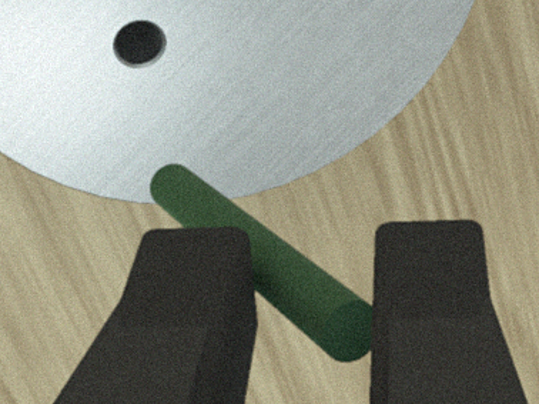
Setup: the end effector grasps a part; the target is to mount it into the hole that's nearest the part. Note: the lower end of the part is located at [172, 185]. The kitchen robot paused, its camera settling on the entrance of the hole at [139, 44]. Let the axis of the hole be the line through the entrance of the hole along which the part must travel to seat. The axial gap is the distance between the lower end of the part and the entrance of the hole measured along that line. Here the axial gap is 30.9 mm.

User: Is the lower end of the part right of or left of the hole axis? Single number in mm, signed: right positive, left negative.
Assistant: -2.6
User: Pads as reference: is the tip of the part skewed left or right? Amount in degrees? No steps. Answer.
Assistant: 28° left
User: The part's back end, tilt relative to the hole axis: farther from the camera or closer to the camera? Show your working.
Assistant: Tip at [172, 185]
30 mm back along its center line: [288, 280]
If it were straight, that would be at [246, 373]
The difference has a component of 57.3 px closer to the camera
At about 9.78 px/mm, that's 57.3 / 9.78 = 5.9 mm
Its back end leans asin(5.9 / 30) = 11° that way, so its tip points farther from the camera
=> closer
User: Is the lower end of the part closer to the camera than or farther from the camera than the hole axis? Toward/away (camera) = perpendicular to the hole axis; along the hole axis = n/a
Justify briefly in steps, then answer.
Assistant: Tip at [172, 185], hole at [139, 44]
Gap along the axis ≈ 30.9 mm
Pushed straight in, it lands at [122, 58]
Its miss has a component of 7.1 px farther from the camera
Scale that way ≈ 7.45 px/mm
Offset = 7.1 / 7.45 = 1.0 mm
=> farther
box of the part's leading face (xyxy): [149, 163, 194, 208]
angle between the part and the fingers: 31°
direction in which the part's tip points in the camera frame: [-0.48, -0.16, 0.86]
